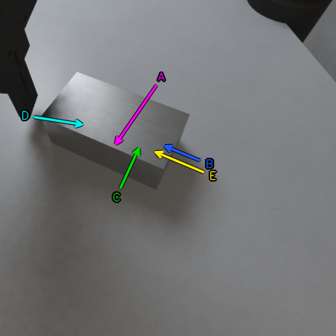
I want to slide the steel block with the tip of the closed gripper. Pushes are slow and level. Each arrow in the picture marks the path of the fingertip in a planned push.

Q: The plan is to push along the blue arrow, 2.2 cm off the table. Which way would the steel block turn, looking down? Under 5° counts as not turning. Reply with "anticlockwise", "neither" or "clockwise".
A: neither
